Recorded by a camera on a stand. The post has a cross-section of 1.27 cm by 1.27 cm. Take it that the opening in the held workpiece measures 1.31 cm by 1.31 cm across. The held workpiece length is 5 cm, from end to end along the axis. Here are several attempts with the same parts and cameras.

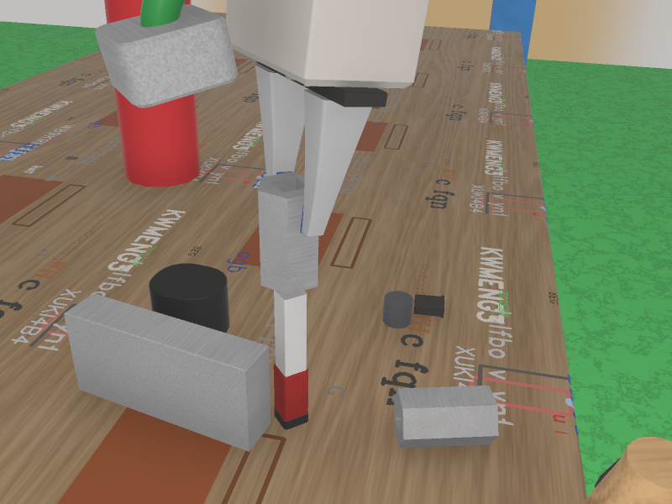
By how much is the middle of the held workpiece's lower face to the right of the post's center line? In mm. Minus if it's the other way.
0.0
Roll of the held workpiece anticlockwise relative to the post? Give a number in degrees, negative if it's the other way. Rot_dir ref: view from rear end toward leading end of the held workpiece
0
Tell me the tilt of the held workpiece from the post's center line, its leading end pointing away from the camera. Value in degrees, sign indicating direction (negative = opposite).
0
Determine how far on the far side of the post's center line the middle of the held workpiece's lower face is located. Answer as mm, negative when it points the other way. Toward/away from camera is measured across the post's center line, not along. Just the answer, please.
0.0
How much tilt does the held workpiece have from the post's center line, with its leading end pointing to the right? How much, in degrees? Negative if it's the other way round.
0
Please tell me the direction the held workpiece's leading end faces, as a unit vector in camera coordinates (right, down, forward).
[-0.03, 0.88, 0.48]

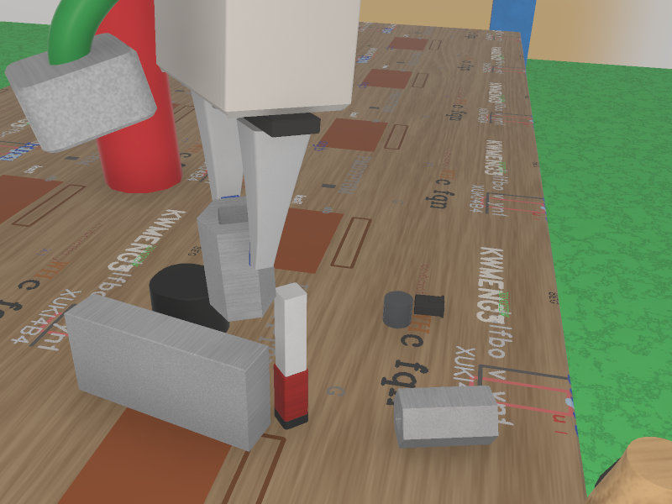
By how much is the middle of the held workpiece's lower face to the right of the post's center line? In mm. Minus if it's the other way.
-22.9
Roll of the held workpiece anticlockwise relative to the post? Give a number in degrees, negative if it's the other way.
-20
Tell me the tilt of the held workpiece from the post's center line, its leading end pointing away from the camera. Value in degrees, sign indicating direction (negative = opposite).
9
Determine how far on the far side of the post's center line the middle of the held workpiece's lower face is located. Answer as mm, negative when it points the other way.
-11.3
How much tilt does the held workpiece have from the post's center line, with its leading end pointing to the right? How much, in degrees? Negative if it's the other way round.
2
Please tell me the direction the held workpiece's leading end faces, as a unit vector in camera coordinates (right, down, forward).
[0.00, 0.79, 0.61]

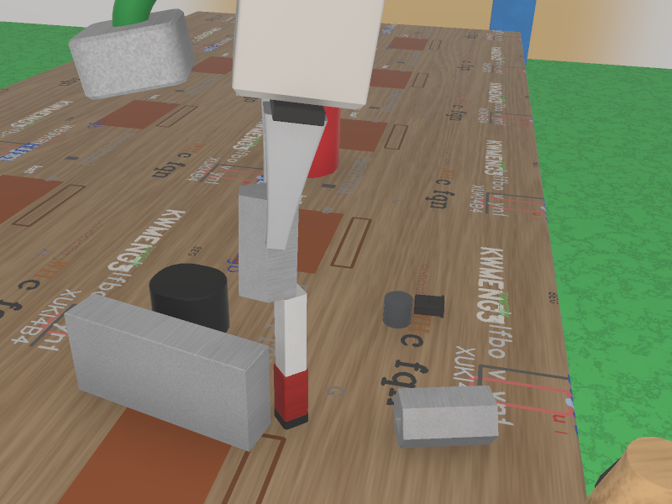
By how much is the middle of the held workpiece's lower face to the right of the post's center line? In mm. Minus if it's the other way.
-11.2
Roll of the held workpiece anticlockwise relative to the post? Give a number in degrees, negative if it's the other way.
5
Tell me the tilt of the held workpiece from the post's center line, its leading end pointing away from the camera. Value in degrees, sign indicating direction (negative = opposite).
-8
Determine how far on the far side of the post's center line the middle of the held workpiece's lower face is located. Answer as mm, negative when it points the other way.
-4.2
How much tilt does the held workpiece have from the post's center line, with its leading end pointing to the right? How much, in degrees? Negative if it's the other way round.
-2
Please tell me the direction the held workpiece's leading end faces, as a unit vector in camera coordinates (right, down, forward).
[-0.05, 0.94, 0.34]

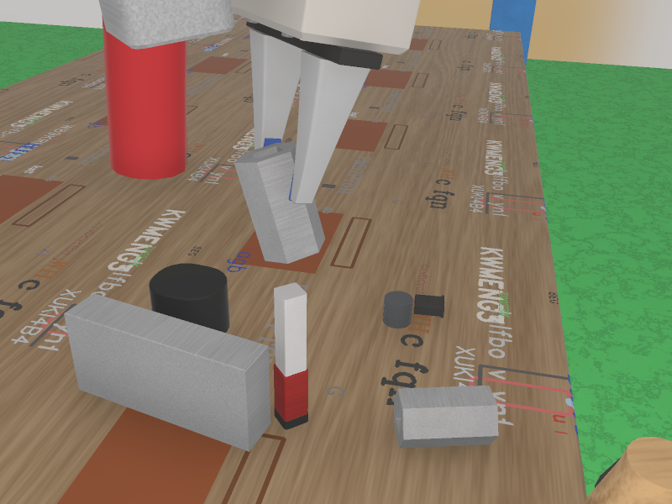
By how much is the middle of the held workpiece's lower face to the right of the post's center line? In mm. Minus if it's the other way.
2.7
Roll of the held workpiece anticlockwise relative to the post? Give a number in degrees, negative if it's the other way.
-10
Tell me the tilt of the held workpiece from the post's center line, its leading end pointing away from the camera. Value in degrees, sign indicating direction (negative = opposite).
-7
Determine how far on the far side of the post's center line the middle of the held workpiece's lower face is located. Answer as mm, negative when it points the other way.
1.3
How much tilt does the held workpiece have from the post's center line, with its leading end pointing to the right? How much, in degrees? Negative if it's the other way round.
15
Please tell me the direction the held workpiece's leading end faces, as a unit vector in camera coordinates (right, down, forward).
[0.24, 0.90, 0.37]

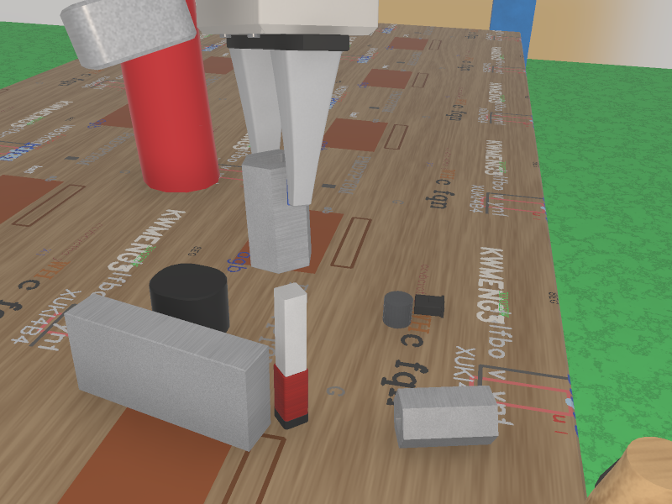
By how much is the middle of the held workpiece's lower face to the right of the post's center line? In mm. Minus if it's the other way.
-3.9
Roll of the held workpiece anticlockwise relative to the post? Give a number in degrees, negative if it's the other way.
-2
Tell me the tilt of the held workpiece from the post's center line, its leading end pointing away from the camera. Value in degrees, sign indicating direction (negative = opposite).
-4
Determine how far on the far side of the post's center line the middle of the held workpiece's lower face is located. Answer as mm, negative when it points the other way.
-3.5
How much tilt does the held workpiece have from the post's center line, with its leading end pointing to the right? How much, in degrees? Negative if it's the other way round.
3
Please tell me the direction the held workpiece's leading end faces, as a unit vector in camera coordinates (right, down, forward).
[0.03, 0.91, 0.42]

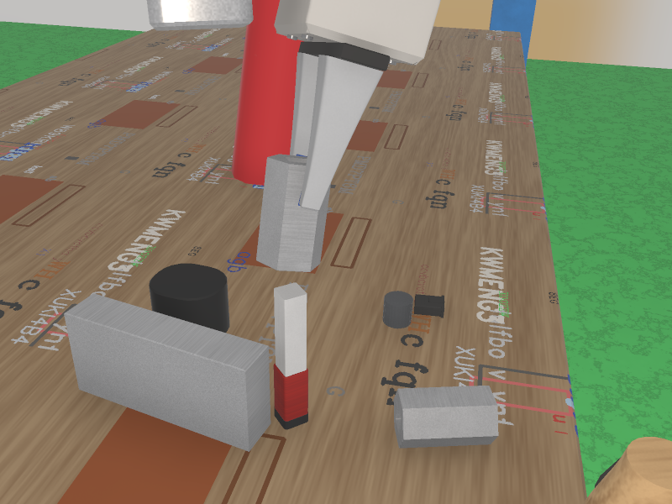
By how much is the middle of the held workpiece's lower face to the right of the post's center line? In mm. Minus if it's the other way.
-0.8
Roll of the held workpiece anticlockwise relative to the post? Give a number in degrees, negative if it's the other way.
-17
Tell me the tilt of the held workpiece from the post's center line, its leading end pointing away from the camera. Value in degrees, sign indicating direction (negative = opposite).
-12
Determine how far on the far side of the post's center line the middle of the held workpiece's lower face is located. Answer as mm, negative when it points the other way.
-2.0
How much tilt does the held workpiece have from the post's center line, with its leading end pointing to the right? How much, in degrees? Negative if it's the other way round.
-7
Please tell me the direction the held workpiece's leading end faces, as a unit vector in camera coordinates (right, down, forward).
[-0.13, 0.95, 0.27]

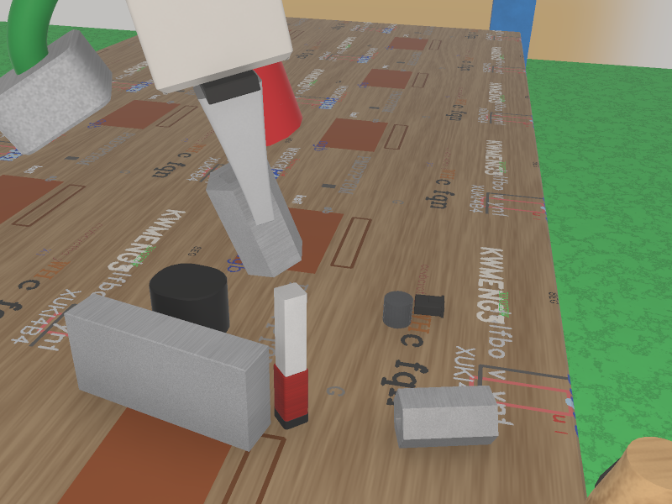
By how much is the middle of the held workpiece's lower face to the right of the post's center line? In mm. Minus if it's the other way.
-6.9
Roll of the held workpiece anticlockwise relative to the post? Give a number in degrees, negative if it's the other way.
0
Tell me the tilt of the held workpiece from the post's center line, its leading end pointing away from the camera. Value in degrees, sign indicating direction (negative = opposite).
6
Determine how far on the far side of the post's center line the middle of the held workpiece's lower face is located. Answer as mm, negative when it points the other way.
3.0
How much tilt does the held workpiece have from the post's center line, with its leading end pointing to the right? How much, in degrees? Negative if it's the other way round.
20
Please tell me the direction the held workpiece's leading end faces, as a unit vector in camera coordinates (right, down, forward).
[0.31, 0.77, 0.56]

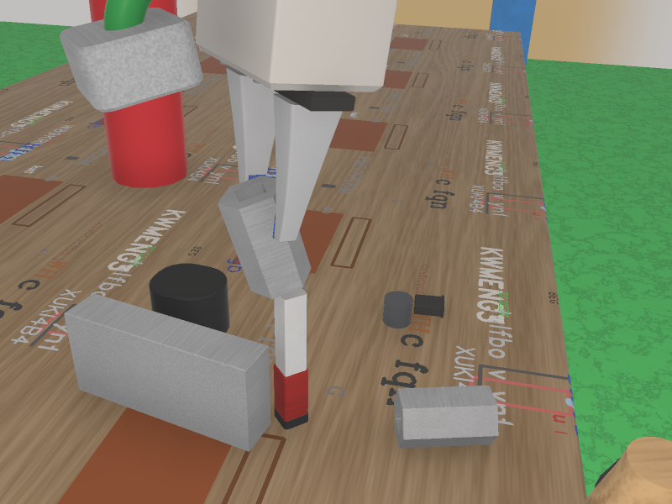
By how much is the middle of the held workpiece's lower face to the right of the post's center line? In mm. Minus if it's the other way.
-4.3
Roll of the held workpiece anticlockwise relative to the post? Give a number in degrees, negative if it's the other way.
-14
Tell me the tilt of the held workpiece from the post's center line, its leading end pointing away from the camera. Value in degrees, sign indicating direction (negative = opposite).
2
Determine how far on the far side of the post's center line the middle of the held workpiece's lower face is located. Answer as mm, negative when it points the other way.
-0.9
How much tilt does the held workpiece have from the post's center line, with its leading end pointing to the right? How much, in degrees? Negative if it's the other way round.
16
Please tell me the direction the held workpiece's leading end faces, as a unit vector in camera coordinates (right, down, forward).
[0.24, 0.83, 0.51]
